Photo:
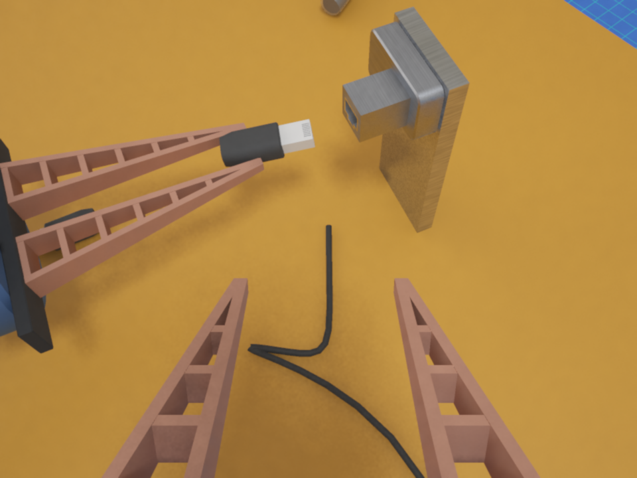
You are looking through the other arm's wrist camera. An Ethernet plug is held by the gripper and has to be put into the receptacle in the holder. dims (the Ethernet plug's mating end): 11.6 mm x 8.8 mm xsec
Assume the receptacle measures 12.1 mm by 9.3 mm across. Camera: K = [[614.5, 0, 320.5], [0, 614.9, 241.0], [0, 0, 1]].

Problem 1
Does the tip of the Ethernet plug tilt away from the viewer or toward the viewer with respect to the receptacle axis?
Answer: Toward

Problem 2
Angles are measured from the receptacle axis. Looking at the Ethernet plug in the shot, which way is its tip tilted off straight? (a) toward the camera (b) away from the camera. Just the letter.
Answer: a

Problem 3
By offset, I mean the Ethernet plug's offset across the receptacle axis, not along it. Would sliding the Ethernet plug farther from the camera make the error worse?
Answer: Yes

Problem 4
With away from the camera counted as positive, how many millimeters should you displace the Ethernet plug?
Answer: -22 mm
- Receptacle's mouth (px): [351, 114]
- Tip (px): [312, 133]
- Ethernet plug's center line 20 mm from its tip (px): [270, 141]
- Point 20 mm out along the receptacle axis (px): [309, 129]
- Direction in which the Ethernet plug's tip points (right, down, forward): [0.98, -0.20, -0.05]
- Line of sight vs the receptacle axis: 74 degrees
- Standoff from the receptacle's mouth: 14 mm
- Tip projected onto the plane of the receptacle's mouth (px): [340, 123]
